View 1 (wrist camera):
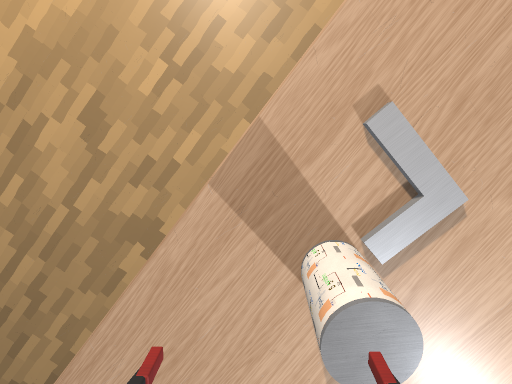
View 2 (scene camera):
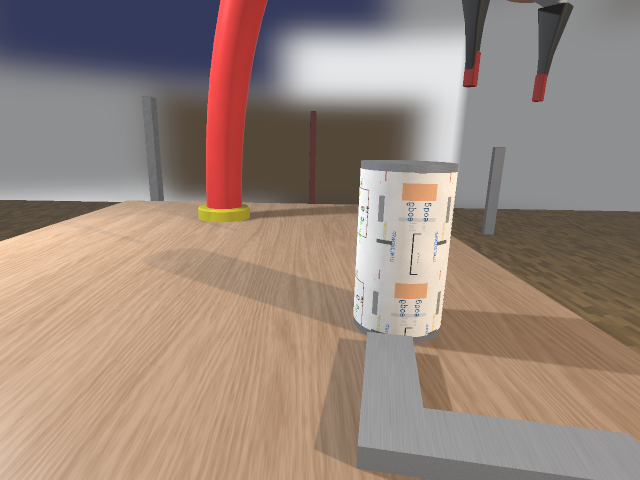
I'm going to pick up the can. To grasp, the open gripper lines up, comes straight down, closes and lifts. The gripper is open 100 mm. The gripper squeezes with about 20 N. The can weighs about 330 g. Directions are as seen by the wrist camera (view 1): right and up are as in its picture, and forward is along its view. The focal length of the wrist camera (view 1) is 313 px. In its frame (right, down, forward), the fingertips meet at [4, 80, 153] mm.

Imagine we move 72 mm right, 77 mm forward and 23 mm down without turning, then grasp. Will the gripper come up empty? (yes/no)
no
